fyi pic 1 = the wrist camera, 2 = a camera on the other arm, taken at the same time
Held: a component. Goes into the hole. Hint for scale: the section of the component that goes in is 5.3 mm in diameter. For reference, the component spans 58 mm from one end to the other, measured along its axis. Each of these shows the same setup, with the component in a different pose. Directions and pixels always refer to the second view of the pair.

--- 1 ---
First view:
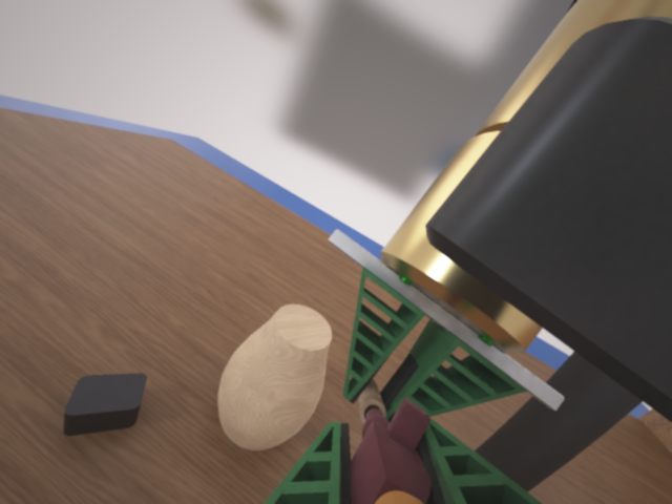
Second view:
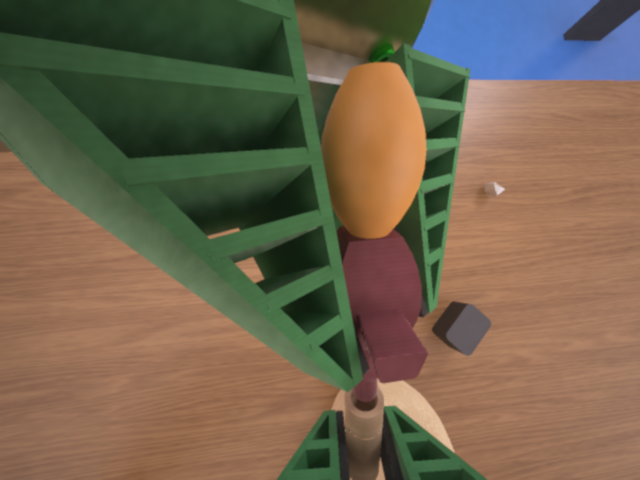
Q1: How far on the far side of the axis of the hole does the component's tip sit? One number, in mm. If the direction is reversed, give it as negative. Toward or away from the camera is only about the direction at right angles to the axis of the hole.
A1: -0.2

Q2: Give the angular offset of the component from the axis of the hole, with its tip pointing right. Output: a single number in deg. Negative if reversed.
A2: 0

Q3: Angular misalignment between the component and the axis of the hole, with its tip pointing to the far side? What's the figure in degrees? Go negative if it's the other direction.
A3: 0

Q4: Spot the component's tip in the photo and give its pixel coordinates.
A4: (364, 390)

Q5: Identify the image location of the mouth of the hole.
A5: (364, 397)

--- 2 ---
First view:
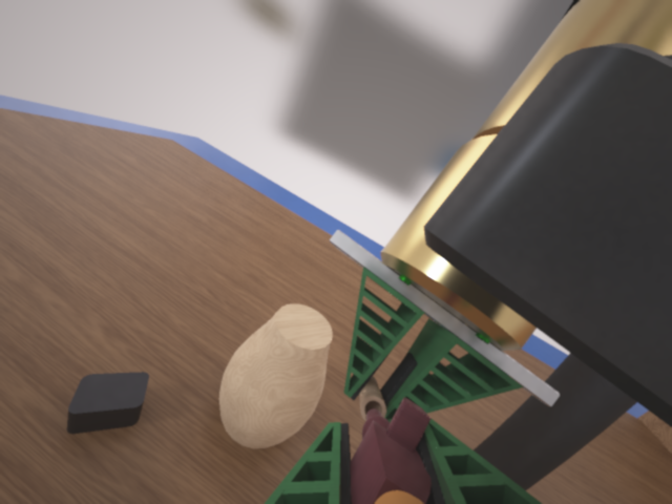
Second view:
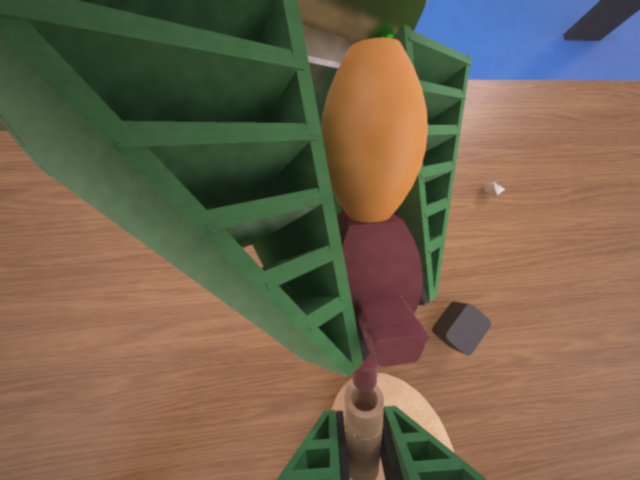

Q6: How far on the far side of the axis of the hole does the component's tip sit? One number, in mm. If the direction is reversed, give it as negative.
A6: 0.4

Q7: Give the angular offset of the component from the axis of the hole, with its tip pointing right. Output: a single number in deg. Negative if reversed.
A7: 0

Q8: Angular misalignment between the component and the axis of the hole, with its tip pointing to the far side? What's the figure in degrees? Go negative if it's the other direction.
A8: 0

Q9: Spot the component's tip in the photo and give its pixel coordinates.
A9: (364, 380)

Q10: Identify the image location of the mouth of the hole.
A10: (364, 397)

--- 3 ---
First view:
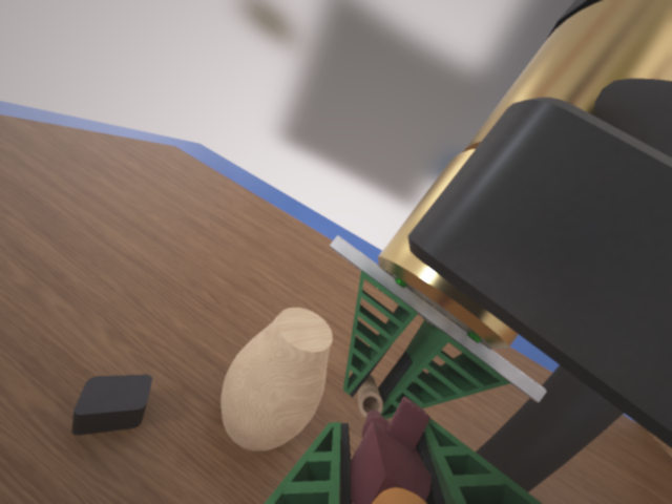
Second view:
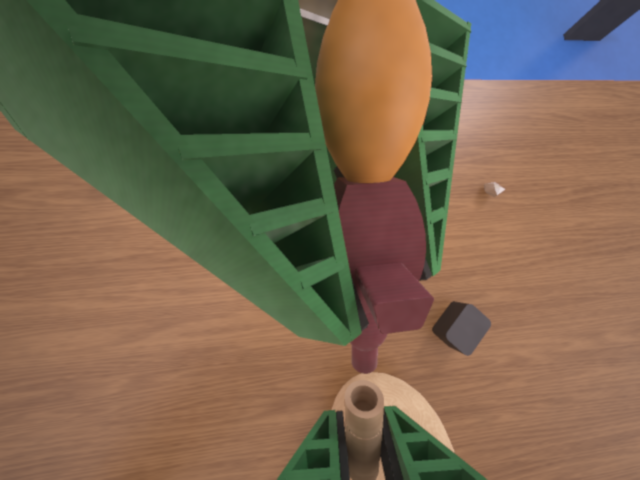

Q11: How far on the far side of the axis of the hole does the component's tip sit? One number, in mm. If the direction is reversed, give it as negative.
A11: 0.0

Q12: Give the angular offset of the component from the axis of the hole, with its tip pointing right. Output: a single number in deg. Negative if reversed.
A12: 0

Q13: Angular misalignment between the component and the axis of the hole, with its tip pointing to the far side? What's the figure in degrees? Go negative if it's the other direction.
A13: 0

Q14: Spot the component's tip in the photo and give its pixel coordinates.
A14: (364, 363)

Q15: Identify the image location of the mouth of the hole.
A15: (364, 397)
